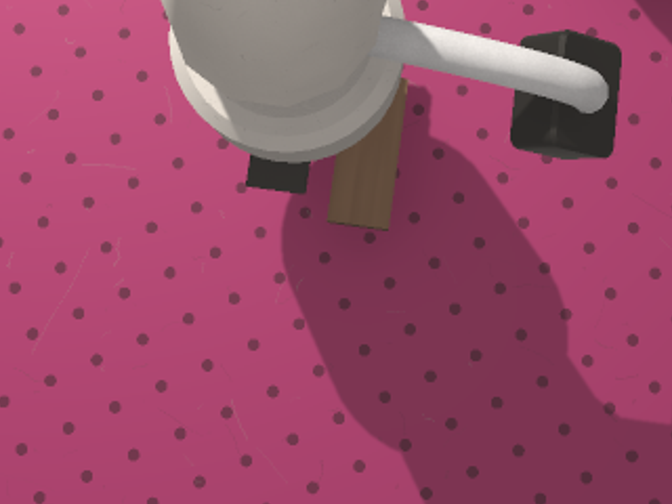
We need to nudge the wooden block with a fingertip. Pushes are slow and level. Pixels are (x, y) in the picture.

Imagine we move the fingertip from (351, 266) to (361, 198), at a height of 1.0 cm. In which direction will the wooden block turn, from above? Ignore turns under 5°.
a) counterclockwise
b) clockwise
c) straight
c
